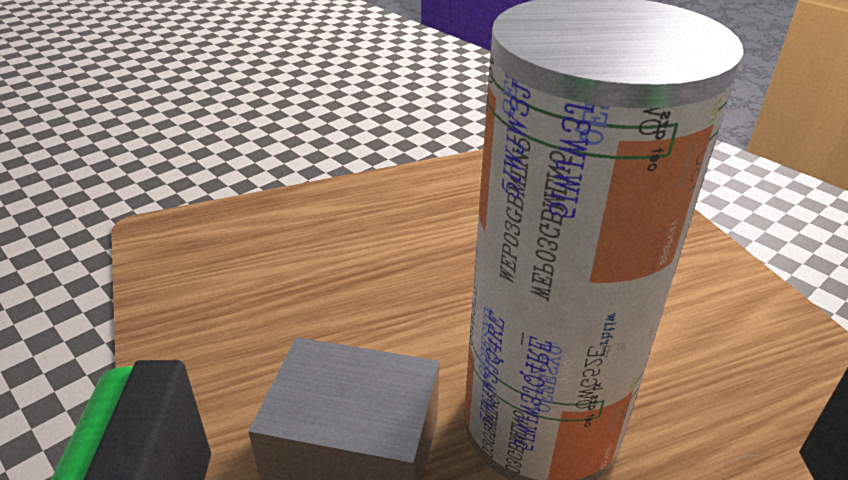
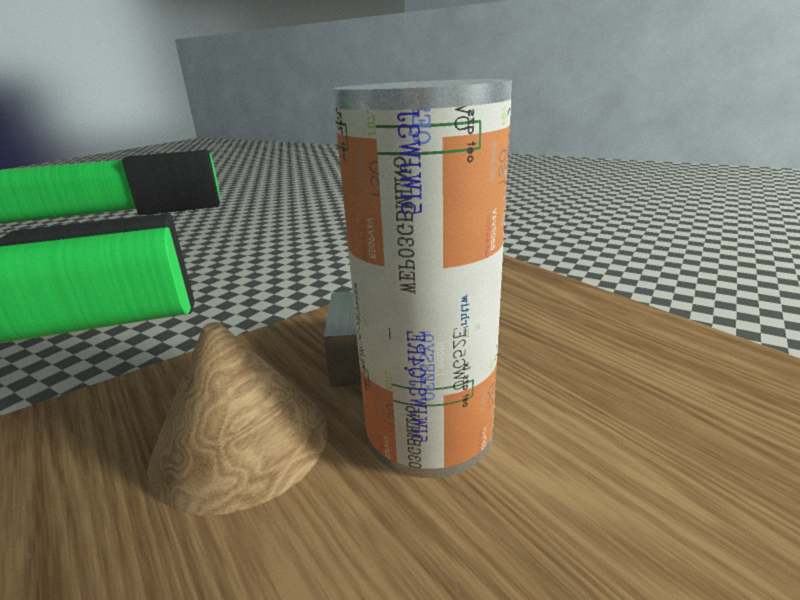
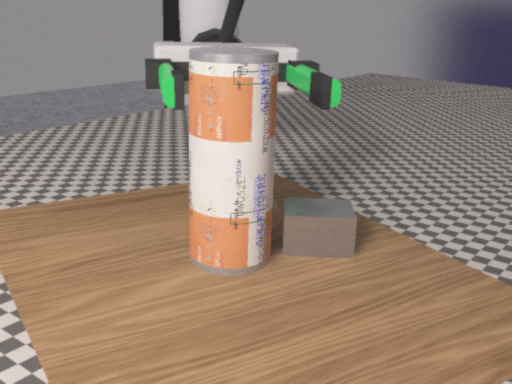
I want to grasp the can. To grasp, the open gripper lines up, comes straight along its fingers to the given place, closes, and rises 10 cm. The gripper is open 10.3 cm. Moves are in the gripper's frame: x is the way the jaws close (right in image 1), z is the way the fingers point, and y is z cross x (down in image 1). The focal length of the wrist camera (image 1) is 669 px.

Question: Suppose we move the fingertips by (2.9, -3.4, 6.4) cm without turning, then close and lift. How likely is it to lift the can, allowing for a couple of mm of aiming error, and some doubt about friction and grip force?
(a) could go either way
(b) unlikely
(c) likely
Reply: a

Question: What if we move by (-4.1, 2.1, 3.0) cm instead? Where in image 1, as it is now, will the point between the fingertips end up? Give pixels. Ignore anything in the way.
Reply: (301, 360)

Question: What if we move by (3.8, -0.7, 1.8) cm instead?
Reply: (712, 303)

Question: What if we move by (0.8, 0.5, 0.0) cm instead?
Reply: (554, 427)

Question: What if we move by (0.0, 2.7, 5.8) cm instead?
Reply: (477, 295)
